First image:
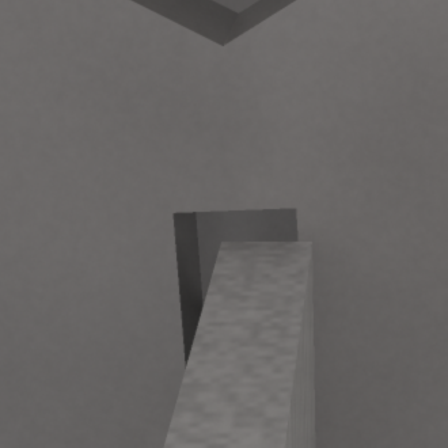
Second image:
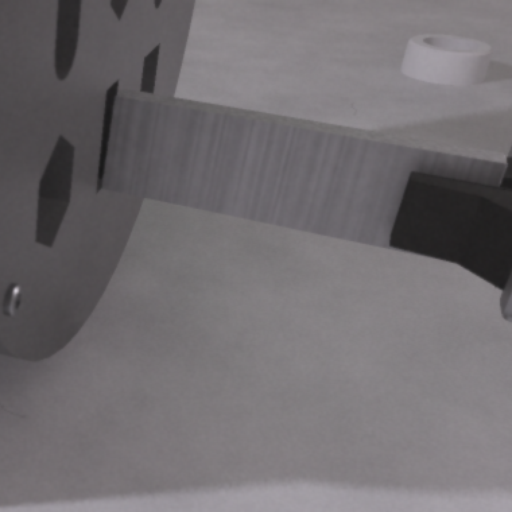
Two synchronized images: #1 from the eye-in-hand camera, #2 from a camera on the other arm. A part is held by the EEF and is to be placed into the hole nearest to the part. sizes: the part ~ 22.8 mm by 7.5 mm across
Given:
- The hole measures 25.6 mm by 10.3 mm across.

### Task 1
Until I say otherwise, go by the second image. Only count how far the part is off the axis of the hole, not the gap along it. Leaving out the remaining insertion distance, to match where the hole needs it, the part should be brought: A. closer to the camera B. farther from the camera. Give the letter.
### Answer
A
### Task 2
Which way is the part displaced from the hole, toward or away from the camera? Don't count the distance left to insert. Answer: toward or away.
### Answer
away
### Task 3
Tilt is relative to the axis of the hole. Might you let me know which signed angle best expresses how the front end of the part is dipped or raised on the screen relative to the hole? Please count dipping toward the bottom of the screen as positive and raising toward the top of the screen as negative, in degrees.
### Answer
-1.6°
